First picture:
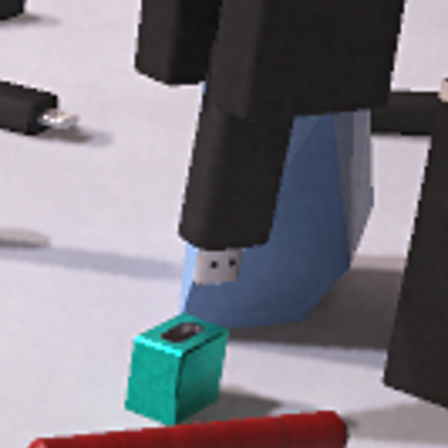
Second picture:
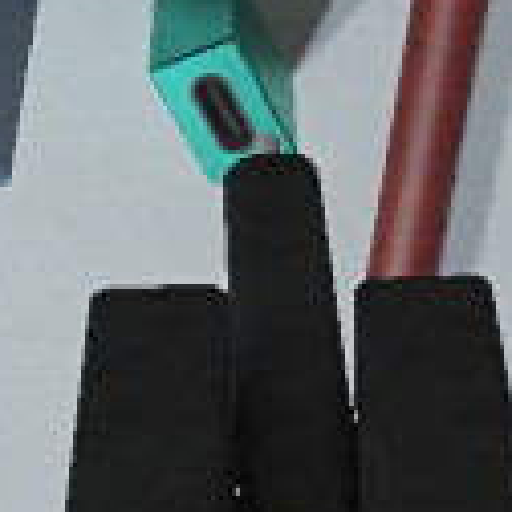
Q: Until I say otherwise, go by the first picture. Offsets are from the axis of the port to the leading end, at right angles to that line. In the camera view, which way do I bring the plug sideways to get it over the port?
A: To the left
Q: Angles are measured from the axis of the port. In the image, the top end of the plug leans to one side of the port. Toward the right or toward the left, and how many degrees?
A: Toward the right, 2°
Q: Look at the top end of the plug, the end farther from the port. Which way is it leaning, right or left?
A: Right
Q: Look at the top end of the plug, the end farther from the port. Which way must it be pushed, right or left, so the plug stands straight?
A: Left
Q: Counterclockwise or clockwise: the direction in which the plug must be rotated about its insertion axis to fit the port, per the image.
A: counterclockwise
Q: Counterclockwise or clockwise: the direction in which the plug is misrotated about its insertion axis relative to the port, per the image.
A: clockwise
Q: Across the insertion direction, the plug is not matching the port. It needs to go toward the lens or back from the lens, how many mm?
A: Back from the lens, 2.2 mm.
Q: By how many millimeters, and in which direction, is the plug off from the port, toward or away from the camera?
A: 2.2 mm toward the camera
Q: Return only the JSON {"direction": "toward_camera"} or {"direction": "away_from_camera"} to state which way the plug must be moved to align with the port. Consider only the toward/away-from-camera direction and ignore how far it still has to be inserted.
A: {"direction": "away_from_camera"}
